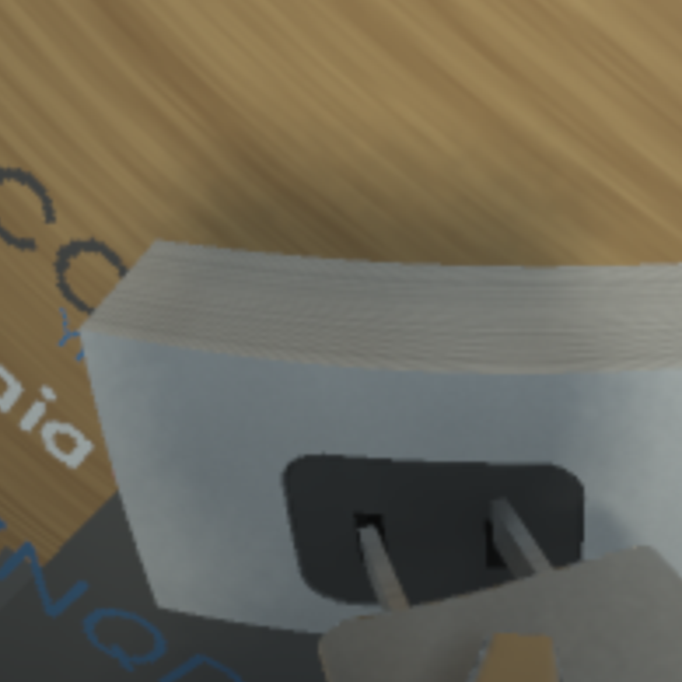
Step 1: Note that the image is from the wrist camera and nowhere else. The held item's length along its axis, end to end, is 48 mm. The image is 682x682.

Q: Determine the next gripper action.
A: Swing the held item's back end 20° left and 3° farther from the camera, pivoting on its tip. Move the held item 4 mm farther from the camera. Then guide it straight in.

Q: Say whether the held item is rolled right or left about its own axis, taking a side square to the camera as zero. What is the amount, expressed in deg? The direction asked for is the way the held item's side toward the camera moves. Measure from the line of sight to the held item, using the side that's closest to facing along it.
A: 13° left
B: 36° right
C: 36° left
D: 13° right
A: D
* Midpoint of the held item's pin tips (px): [435, 533]
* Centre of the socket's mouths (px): [435, 542]
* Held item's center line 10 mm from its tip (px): [471, 603]
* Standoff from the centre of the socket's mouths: 3 mm
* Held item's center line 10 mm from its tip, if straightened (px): [430, 607]
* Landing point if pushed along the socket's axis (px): [436, 516]
